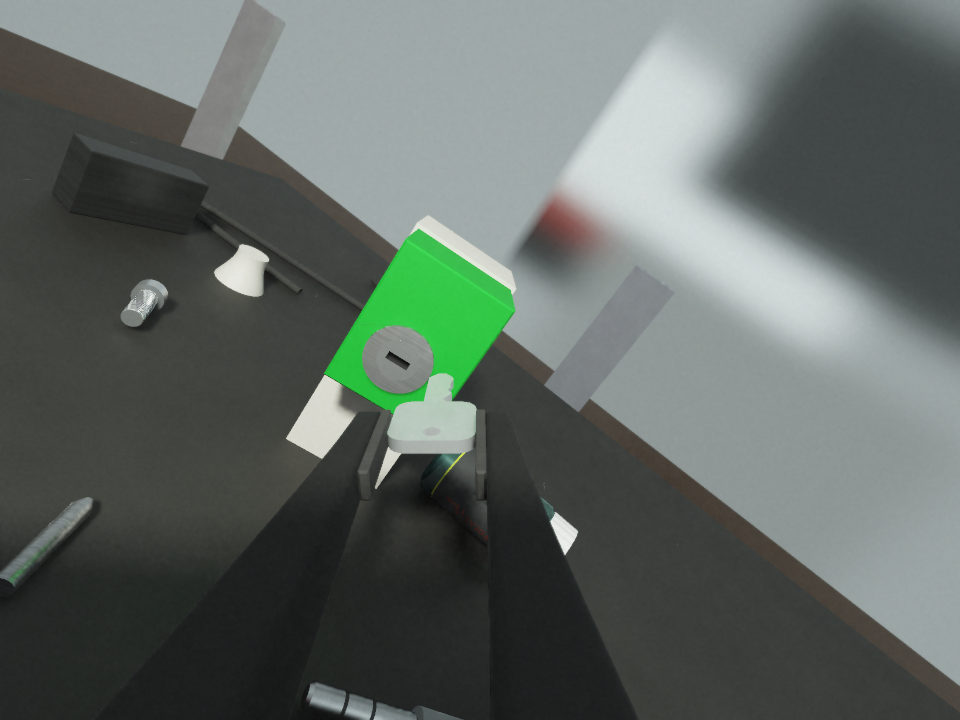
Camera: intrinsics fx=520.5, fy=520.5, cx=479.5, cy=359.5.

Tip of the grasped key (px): [442, 377]
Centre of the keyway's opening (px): [397, 360]
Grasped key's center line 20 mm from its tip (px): [437, 406]
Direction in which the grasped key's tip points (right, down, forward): [0.00, -0.35, 0.94]
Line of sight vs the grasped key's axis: 23°
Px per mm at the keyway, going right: 3.3
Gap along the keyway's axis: 8.1 mm
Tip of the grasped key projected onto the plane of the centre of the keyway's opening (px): [444, 367]
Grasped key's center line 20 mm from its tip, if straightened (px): [436, 405]
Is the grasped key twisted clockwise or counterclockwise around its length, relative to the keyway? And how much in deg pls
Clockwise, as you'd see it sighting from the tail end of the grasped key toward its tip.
34° counterclockwise
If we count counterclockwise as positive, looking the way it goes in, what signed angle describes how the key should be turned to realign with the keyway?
-34°
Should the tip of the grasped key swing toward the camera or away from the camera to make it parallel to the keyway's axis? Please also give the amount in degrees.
1° away
